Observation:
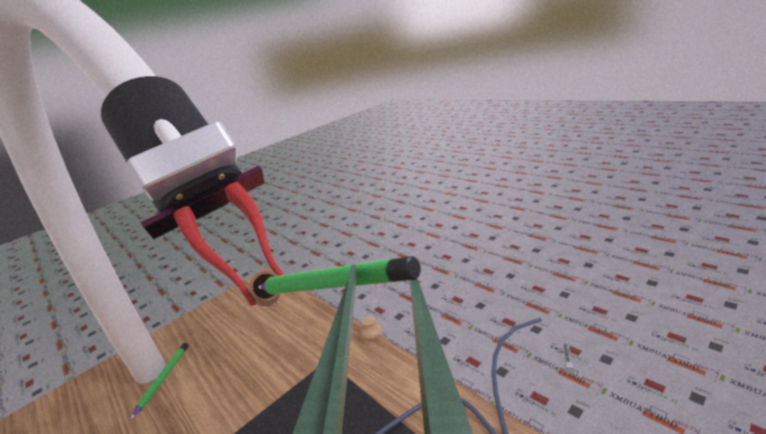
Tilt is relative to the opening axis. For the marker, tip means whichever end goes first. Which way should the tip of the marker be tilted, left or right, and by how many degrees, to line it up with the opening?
Right, 31.7 degrees

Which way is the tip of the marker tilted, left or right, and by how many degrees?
Left, 31.7 degrees

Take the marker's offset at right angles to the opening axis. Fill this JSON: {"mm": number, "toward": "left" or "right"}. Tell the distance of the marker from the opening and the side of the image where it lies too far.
{"mm": 4.3, "toward": "left"}

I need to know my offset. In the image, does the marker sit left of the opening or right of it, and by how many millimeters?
Left of it, 4.3 mm
